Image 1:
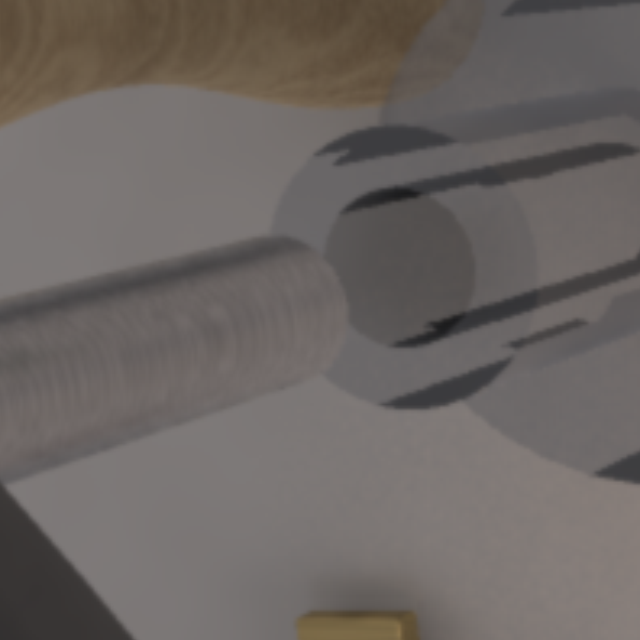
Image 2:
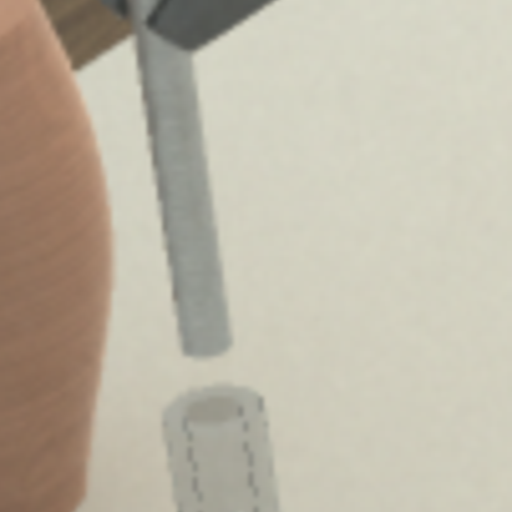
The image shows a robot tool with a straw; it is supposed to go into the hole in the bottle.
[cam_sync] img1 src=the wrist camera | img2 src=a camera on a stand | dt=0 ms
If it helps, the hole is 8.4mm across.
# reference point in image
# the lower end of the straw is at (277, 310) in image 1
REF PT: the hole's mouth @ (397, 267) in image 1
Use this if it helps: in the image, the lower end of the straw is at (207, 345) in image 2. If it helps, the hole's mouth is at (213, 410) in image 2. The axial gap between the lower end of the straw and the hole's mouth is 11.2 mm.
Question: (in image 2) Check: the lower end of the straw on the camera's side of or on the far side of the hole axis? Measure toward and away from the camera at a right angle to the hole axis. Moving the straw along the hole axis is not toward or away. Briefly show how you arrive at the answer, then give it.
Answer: Image 2: tip at (207, 345), hole at (213, 410)
Image 1: tip at (277, 310), hole at (397, 267)
Let g be the gap along the axis, d the offset away from image 2's camera, and s the offset to the right in image 2
s ≈ 0.6 mm
In image 2 it looks 9.2 mm out along the axis: 0.87 g + 0.49 d = 9.2
In image 1 it looks 6.0 mm out along the axis: 0.43 g - 0.9 d + 0.1 s = 6.0
Solving: g = 11.3 mm, d = -1.2 mm
Answer: Camera's side

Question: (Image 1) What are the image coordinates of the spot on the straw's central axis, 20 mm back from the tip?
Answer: (55, 375)

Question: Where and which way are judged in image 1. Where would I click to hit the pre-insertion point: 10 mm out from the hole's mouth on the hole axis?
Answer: (308, 291)

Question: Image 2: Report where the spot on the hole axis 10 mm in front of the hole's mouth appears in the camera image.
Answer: (203, 349)

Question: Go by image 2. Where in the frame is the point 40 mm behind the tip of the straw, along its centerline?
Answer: (168, 84)

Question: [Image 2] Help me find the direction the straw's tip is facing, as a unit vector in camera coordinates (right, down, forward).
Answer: [0.06, 0.84, 0.54]

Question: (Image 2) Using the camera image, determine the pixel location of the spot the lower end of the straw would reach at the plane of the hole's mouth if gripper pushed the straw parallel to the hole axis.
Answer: (217, 413)

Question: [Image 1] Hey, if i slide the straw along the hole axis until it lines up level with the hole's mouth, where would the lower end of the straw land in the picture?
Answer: (379, 281)
